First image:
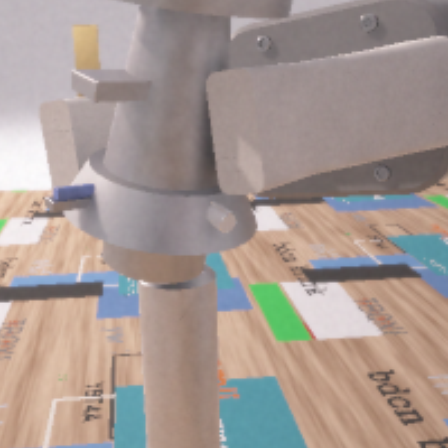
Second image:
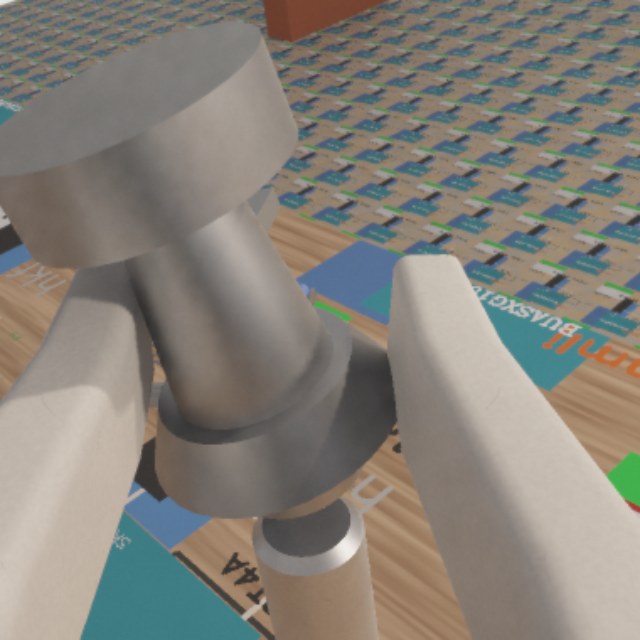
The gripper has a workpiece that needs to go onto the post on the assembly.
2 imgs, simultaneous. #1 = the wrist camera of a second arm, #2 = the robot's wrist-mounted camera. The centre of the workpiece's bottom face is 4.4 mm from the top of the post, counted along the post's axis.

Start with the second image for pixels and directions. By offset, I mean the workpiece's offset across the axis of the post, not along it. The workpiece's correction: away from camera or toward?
Toward the camera.
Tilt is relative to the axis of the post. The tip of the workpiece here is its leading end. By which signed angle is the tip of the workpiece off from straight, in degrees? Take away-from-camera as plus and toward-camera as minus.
-2°
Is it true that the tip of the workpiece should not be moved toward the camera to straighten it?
Yes
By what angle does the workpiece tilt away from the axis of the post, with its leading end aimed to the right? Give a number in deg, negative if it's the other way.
12
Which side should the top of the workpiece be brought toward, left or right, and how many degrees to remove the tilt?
Right, 12°
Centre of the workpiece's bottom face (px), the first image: (153, 259)
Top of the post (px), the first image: (176, 267)
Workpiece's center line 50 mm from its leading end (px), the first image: (183, 26)
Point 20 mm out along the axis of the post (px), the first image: (173, 183)
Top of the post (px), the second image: (306, 521)
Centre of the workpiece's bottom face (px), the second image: (301, 466)
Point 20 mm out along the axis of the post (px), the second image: (289, 429)
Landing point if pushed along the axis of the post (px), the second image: (304, 485)
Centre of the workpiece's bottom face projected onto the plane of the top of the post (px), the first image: (154, 277)
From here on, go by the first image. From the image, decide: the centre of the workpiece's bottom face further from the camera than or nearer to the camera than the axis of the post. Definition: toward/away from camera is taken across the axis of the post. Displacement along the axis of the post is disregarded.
Nearer
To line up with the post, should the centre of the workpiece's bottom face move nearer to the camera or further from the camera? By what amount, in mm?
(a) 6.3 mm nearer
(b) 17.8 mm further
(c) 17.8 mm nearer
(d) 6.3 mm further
d
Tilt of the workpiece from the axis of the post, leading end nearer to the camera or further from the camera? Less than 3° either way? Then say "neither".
Further
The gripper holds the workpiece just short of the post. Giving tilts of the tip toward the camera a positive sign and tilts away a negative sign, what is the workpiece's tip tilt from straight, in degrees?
-9°
